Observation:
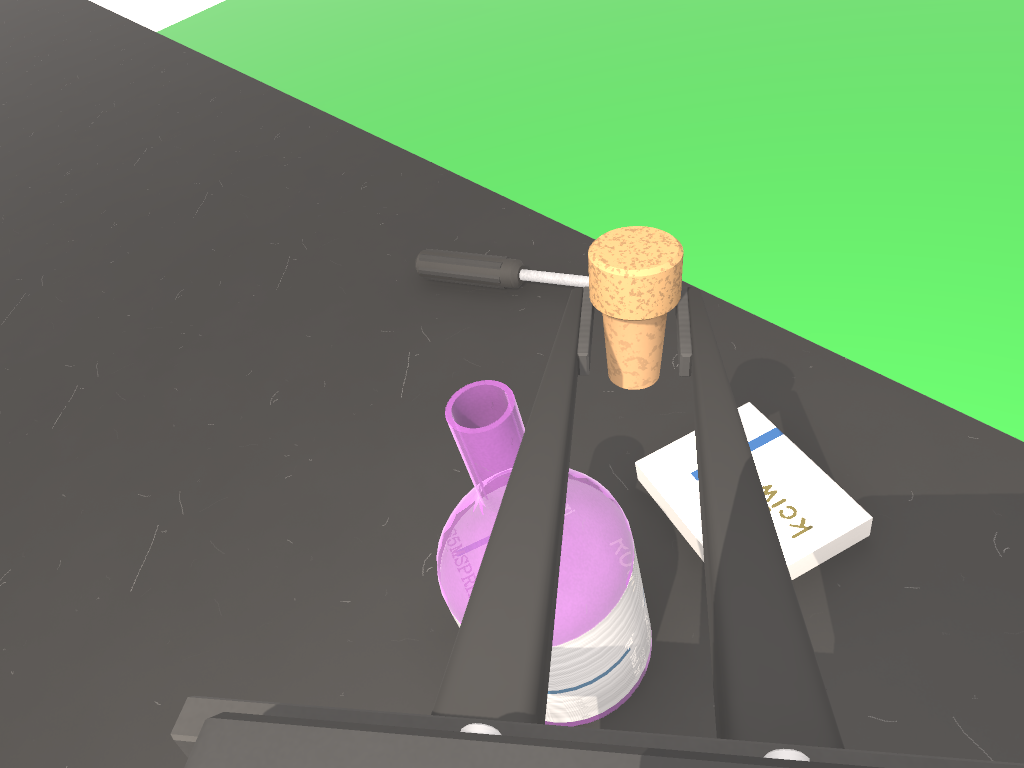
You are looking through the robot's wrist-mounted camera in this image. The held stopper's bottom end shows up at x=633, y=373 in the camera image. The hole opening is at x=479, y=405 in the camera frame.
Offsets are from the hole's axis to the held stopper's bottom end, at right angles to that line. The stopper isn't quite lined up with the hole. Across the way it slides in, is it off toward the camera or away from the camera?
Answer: toward

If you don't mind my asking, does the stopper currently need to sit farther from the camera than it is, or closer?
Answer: farther

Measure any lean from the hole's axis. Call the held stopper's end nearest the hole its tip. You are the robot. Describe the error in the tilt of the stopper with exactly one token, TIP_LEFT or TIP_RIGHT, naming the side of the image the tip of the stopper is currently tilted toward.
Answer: TIP_LEFT

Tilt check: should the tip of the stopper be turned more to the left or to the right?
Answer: right

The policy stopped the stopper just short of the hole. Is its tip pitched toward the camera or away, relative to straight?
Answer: Its tip is pitched toward the camera.

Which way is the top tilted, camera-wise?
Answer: Away from the camera.

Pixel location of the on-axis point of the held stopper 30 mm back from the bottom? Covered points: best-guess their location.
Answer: x=635, y=268

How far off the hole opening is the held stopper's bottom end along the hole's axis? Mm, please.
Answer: 6.3 mm

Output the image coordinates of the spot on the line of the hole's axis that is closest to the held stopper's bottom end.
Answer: x=473, y=389

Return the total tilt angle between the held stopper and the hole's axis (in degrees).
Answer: 9°
